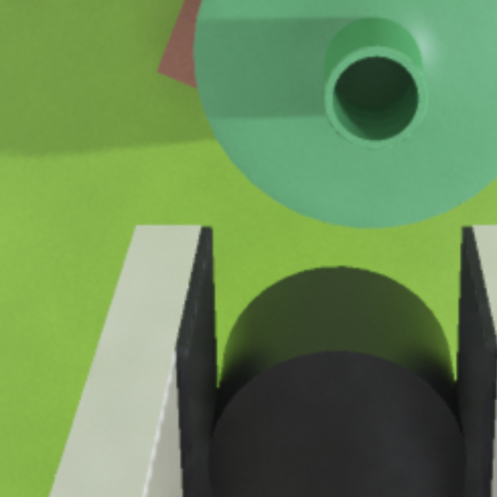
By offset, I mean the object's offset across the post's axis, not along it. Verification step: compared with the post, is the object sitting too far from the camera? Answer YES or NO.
NO

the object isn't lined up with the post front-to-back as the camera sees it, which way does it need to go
back, away from the camera

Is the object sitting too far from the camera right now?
No

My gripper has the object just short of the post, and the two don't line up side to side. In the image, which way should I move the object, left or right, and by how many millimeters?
Right, 4.7 mm

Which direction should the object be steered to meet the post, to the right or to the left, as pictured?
It should be steered to the right.

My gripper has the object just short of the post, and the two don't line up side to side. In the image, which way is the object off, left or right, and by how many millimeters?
Left, 4.7 mm
